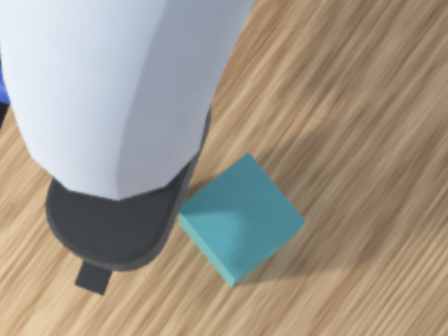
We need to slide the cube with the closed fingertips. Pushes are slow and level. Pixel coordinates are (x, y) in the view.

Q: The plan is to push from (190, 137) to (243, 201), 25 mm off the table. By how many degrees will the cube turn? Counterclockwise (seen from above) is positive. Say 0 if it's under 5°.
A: -10
